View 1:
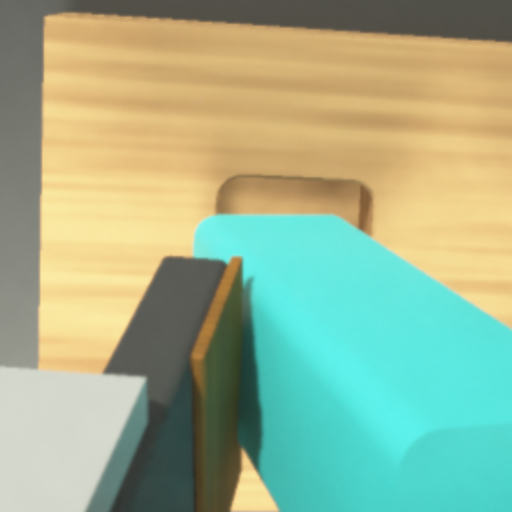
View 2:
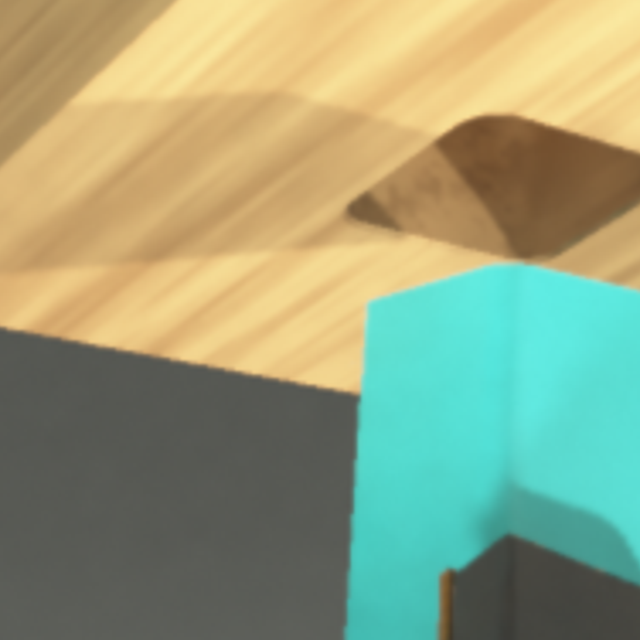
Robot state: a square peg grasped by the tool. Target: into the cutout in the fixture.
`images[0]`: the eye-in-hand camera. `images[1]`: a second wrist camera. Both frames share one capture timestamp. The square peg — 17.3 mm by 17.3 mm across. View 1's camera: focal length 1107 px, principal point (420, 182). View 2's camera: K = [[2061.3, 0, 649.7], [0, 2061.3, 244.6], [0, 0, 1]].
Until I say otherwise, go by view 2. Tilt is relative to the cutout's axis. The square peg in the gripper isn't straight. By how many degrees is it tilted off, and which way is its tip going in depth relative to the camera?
10°, tip toward the camera
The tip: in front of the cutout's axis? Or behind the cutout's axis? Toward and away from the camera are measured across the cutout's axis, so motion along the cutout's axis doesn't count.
In front
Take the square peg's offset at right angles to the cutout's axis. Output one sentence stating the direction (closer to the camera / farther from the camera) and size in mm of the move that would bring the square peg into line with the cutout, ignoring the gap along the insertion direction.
Move it 3 mm farther from the camera.
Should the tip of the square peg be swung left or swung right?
It should be swung left.
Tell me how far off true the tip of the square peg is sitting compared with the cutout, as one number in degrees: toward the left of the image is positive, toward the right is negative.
-8°
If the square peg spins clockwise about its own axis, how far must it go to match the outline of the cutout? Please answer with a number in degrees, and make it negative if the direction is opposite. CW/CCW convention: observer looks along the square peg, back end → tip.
0
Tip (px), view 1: (270, 292)
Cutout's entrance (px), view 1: (294, 255)
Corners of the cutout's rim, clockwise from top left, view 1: (219, 176), (375, 183), (365, 330), (213, 327)
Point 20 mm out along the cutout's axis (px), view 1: (304, 302)
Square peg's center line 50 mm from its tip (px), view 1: (455, 484)
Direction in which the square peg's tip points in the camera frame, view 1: [-0.37, -0.17, 0.91]
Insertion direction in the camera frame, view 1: [-0.16, -0.18, 0.97]
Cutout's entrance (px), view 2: (510, 195)
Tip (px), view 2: (530, 306)
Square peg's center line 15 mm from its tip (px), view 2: (521, 527)
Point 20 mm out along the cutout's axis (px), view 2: (536, 458)
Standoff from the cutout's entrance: 10 mm
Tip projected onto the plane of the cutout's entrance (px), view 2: (516, 172)
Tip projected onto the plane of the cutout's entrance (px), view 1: (268, 268)
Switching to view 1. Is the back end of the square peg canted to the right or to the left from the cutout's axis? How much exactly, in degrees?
Right, 13 degrees
